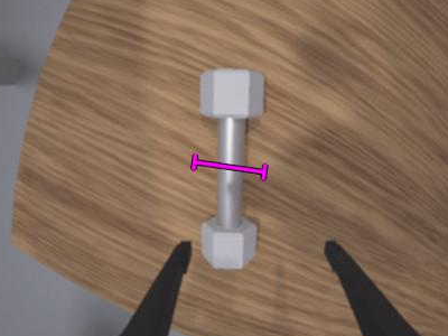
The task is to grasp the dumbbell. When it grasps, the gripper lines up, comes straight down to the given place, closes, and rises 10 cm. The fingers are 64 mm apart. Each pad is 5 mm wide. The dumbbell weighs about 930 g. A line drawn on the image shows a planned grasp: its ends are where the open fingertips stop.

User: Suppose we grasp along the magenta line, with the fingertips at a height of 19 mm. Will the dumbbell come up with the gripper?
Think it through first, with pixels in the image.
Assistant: Open fingertips: (194, 162) and (264, 172)
Way in: clear.
The fingers overlap it by 16 mm from their tips.
Width at the pads: 24 mm
Once gripped, the pads press on it about 5° from head-on.
Weight: about 930 g
Center of mass: (230, 172), 4 mm horizontally from the middle of where it's gripped
The pads can hold that.
Answer: Yes
